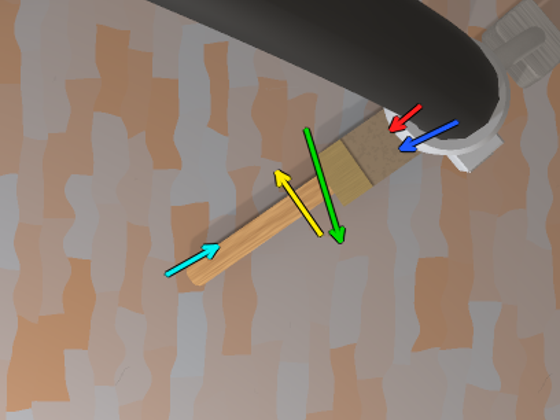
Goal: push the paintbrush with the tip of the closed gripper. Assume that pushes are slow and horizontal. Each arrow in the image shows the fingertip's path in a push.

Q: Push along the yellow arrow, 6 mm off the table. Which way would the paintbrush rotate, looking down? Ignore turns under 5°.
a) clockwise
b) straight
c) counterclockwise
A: a

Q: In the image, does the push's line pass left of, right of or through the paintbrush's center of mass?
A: Left of it

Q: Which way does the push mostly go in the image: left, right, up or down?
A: up

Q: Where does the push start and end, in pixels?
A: From [320, 234] to [277, 172]
